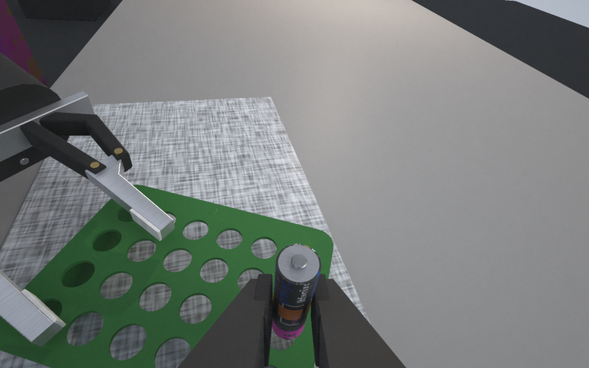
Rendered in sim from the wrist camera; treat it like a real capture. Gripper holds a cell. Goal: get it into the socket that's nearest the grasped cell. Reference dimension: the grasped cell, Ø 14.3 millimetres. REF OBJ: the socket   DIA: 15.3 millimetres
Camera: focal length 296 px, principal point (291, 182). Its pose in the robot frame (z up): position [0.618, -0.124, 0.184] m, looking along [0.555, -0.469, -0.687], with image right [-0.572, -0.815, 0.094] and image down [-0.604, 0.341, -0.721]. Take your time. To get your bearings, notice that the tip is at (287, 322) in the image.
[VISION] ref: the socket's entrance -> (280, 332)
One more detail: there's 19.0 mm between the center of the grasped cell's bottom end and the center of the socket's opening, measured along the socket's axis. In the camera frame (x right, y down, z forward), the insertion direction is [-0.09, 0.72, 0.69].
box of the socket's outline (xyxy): [264, 316, 296, 350]
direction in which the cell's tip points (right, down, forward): [-0.08, 0.70, 0.71]
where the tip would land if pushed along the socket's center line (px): (284, 337)
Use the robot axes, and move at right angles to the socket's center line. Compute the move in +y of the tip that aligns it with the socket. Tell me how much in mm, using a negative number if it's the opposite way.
+0.3
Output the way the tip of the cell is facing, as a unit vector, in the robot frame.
[0.01, -0.03, -1.00]
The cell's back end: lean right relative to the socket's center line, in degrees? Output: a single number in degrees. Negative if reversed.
-1
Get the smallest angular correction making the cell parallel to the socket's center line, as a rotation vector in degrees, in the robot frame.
[2, 1, 0]
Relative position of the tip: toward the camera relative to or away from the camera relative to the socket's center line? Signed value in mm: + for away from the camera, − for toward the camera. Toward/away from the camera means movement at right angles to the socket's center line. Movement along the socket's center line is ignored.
-1.9
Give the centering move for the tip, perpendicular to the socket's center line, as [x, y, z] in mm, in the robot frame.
[3.0, 0.3, 0.0]
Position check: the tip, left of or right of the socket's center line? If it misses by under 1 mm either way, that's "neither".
right
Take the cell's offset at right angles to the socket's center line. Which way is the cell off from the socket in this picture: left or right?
right
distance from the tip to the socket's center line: 3.1 mm
